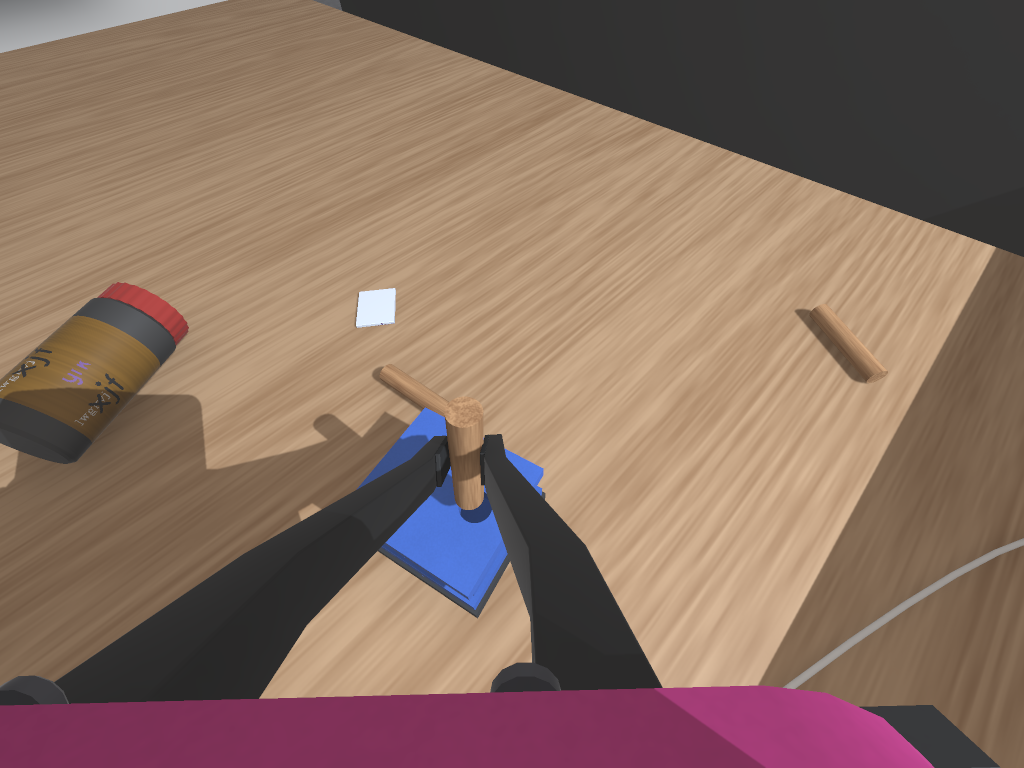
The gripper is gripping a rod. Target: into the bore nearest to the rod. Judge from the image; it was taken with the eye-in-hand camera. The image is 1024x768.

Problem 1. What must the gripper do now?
Tilt the rod's top 5° to the left and 2° toward the viewer, pivoting on its lower end. Move the rod 1.4 mm to the right. Then push it straight in.
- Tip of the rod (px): (469, 496)
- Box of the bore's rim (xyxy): [458, 490, 492, 523]
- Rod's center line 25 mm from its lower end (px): (467, 462)
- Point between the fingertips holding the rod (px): (468, 449)
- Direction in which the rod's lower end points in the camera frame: [-0.06, 0.64, 0.77]
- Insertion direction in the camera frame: [0.02, 0.59, 0.81]
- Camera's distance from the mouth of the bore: 18.1 cm
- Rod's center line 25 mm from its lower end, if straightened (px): (461, 467)
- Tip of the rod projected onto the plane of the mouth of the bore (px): (471, 506)
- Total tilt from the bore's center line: 6°
